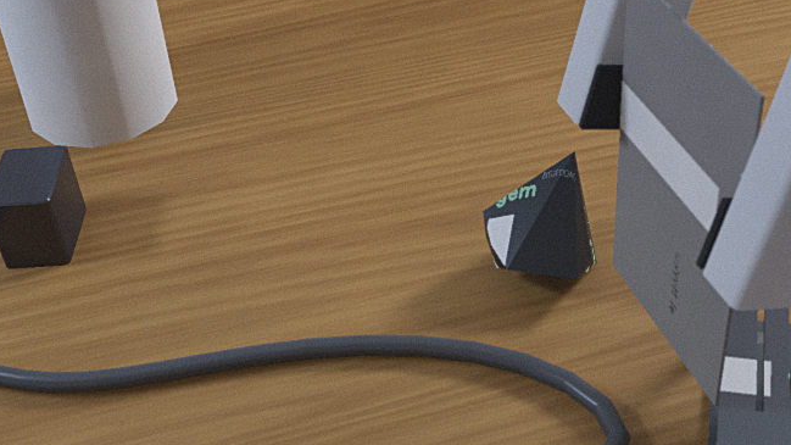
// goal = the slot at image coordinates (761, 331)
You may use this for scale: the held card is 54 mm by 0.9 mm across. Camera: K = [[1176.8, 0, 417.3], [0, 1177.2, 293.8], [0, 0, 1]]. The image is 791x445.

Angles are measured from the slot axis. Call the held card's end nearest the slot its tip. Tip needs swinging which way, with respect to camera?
Toward the camera.
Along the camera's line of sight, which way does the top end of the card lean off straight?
Toward the camera
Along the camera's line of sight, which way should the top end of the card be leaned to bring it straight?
Away from the camera
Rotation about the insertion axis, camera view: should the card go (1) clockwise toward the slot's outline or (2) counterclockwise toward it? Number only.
1
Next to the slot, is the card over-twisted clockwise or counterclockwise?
counterclockwise
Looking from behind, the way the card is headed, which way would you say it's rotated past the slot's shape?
Counterclockwise.
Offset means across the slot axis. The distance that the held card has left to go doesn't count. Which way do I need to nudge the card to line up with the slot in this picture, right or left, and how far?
Right, 24 mm
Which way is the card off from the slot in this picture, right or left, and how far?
Left, 24 mm
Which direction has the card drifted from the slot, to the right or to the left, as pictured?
It has drifted to the left.
